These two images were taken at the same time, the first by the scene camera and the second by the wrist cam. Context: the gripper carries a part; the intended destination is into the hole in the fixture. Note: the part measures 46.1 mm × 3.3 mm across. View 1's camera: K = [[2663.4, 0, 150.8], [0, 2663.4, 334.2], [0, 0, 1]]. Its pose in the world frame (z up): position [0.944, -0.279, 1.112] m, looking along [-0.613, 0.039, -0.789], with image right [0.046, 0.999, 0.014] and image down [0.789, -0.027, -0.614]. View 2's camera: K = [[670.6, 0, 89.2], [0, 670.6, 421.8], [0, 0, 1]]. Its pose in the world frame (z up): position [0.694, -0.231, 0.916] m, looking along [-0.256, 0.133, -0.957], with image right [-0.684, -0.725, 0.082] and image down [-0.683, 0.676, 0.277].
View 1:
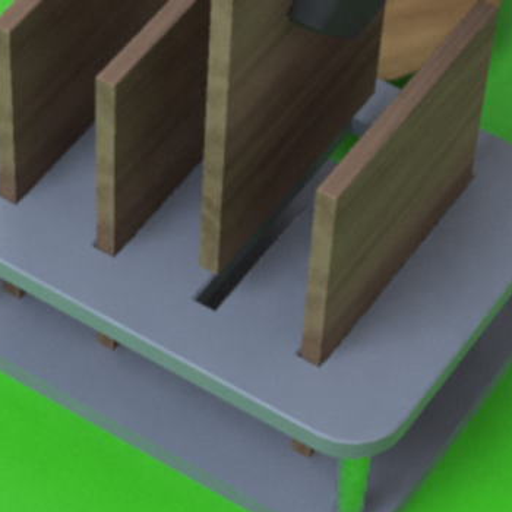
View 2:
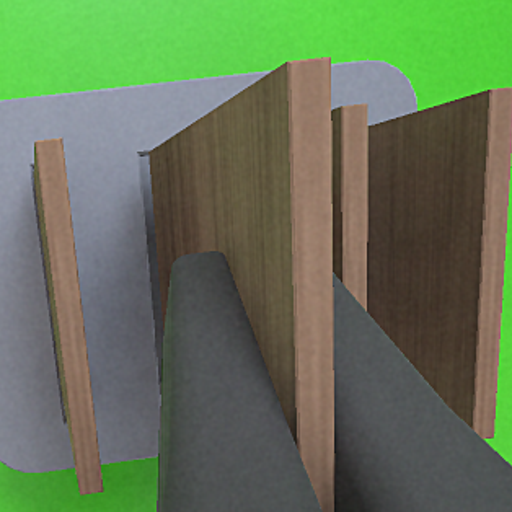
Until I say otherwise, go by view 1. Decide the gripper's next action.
It's lined up and straight, so slide it straight in.
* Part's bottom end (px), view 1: (289, 177)
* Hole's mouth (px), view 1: (286, 209)
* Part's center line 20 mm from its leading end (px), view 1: (296, 89)
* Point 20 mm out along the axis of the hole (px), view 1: (293, 123)
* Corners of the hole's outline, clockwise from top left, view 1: (352, 115), (372, 125), (215, 309), (194, 298)
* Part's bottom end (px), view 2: (169, 292)
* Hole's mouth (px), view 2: (161, 287)
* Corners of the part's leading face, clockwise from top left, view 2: (148, 152), (168, 149), (188, 416), (170, 419)
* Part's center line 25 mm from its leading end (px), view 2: (204, 308)
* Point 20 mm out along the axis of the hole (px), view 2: (185, 298)
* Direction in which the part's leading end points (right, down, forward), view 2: [-0.08, -0.28, 0.96]
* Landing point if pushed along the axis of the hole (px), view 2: (161, 288)
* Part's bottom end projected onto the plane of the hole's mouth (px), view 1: (286, 208)

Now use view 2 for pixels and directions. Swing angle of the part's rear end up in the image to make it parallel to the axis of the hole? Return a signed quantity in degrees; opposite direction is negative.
0
